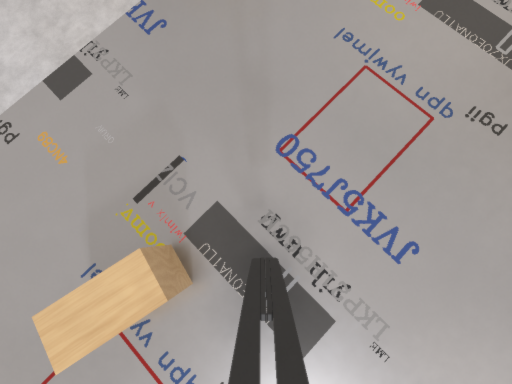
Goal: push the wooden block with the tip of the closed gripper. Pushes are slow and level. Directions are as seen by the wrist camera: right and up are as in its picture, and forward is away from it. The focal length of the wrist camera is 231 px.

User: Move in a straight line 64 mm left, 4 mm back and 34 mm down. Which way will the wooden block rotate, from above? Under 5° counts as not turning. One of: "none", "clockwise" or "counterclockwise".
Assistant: none

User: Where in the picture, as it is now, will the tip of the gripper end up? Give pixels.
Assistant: (136, 331)

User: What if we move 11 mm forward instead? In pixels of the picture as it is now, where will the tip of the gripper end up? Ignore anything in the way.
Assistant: (264, 254)
